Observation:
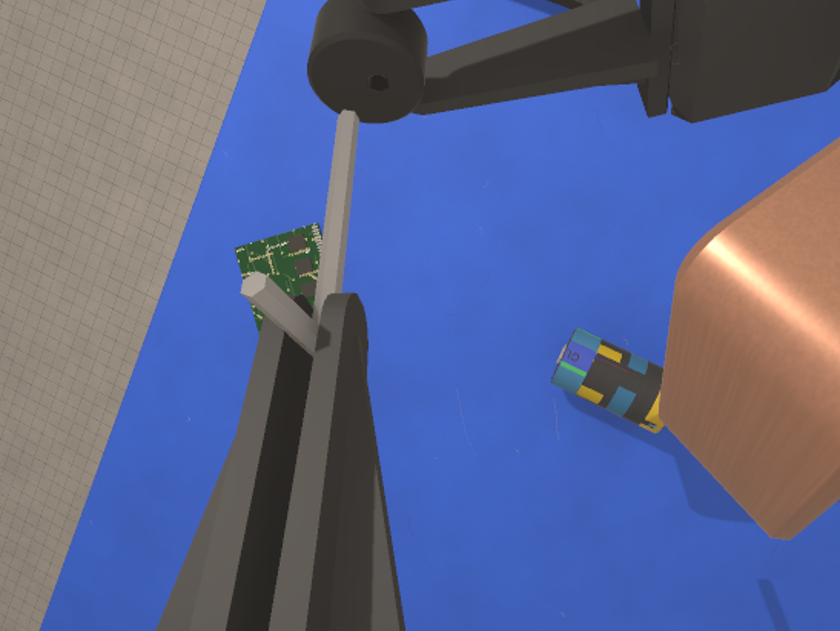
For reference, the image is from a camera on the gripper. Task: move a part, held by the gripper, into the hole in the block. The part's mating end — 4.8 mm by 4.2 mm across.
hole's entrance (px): (378, 84)
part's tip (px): (348, 116)
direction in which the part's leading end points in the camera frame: [-0.03, -0.86, 0.52]
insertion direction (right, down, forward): [0.02, -0.89, 0.45]
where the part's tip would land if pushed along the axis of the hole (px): (357, 61)
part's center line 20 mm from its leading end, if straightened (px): (338, 186)

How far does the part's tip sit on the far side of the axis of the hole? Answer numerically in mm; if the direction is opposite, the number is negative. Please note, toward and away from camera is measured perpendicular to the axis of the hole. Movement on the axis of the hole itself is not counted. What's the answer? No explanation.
-6

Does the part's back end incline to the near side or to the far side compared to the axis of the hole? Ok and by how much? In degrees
near side, 5°

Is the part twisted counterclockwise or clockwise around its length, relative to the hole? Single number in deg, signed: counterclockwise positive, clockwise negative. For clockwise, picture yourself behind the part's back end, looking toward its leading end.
+12

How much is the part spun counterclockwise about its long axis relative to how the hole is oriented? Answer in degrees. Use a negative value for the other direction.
+12

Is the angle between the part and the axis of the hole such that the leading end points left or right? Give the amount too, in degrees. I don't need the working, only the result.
left, 1°

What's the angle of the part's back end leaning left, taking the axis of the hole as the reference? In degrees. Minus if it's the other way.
-1
